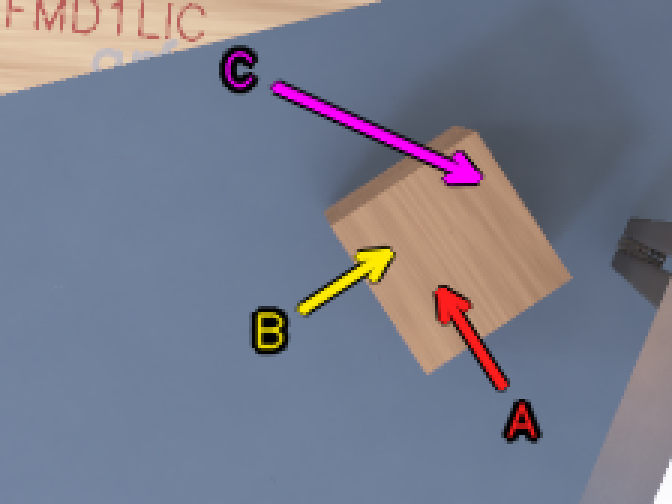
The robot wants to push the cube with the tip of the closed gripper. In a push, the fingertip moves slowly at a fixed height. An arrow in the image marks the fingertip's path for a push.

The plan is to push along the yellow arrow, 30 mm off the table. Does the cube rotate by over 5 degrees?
Yes.

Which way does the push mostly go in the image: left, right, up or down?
right
